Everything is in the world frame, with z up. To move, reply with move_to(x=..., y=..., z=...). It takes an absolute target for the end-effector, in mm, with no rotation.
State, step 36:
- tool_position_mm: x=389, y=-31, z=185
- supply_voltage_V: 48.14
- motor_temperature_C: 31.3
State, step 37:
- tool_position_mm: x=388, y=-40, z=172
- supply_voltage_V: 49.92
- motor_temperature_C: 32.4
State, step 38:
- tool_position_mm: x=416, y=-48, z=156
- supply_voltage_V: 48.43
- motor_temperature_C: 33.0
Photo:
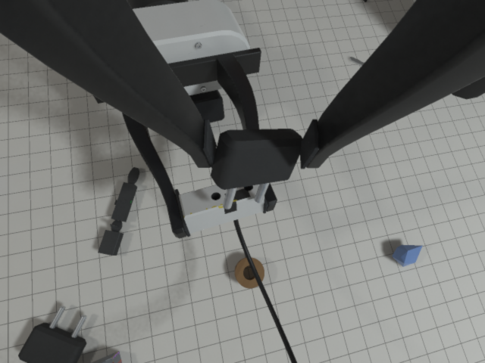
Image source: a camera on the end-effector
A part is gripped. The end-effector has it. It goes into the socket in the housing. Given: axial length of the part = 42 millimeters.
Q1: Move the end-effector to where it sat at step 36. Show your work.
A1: Now at x=416, y=-48, z=156
Move by x=-27, y=17, z=29
x: 416 - 27 = 389
y: -48 + 17 = -31
z: 156 + 29 = 185
=> move_to(x=389, y=-31, z=185)

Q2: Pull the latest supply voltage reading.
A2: 48.43 V
